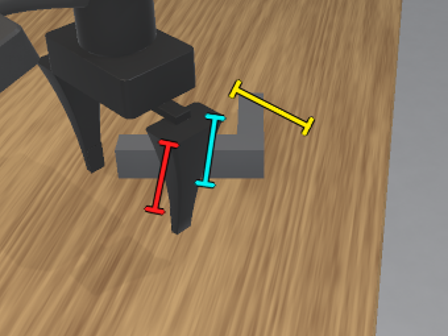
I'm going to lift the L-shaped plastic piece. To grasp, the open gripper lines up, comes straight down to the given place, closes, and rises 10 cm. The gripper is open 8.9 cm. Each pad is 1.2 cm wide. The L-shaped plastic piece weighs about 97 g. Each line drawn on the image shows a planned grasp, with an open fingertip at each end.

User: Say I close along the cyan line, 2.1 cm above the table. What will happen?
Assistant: It's held firmly, and lifts cleanly.
